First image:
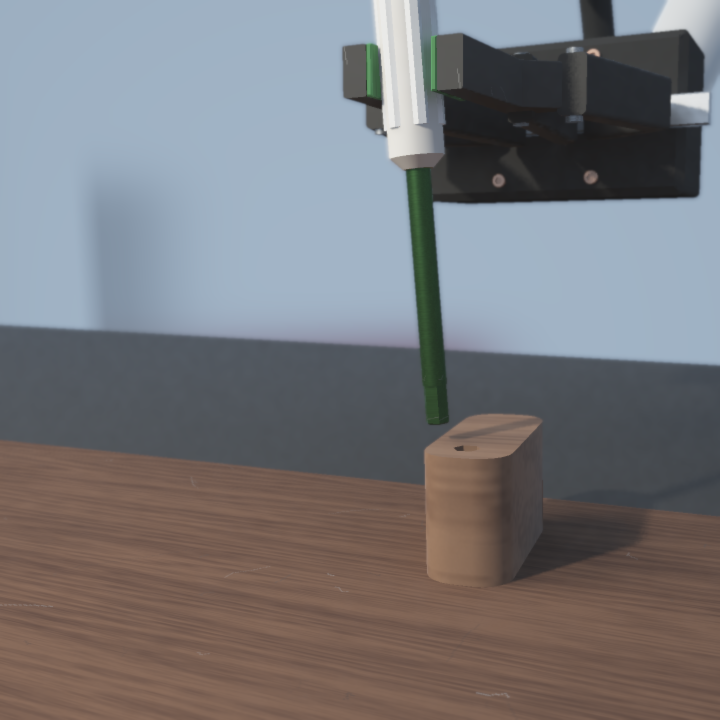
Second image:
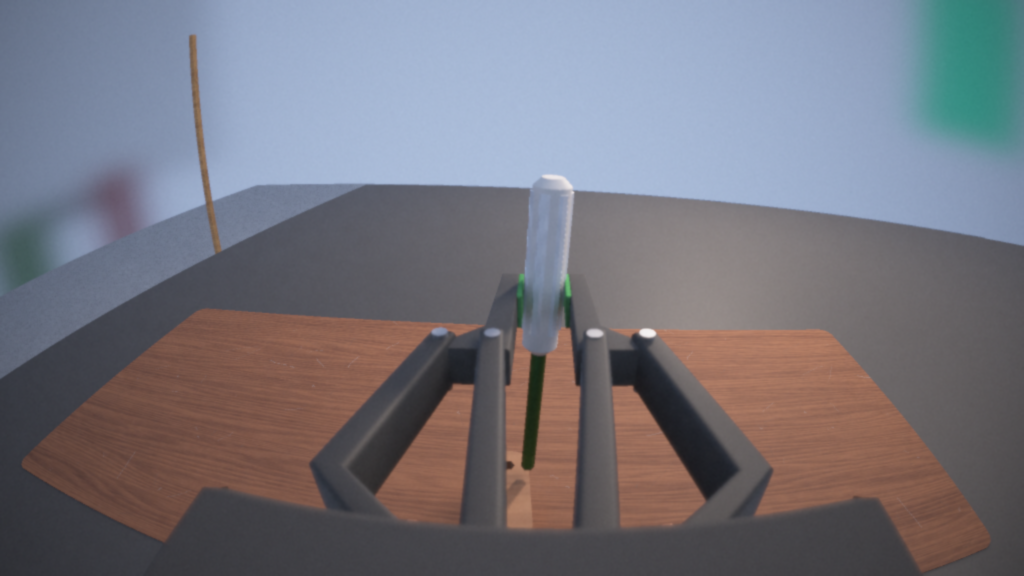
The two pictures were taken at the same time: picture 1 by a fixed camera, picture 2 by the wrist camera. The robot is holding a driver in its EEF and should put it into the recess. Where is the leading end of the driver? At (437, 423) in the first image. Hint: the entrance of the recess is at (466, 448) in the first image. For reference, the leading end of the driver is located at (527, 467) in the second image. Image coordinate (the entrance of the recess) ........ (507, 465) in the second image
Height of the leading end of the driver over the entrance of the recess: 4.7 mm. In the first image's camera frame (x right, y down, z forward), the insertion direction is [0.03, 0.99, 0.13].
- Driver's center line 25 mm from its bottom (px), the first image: (430, 325)
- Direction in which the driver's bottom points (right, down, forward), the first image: [0.09, 0.99, 0.12]
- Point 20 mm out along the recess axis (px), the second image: (507, 434)
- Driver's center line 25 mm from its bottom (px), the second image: (531, 426)
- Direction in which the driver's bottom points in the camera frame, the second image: [-0.05, 0.93, 0.37]
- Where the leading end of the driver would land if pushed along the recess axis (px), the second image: (527, 473)
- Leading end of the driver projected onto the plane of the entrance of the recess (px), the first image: (438, 441)
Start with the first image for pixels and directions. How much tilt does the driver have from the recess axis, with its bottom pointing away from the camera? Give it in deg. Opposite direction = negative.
0
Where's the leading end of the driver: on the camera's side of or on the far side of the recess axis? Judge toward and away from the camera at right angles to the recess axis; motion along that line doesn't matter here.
Far side
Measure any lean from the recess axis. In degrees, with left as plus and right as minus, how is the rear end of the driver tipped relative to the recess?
+3°
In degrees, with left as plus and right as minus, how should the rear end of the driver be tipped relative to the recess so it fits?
-3°
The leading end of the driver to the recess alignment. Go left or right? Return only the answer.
Right
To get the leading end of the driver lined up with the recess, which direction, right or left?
Right
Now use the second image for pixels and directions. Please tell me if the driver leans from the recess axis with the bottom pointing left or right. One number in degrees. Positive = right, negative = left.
-3
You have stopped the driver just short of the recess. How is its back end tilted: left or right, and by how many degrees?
Right, 3°
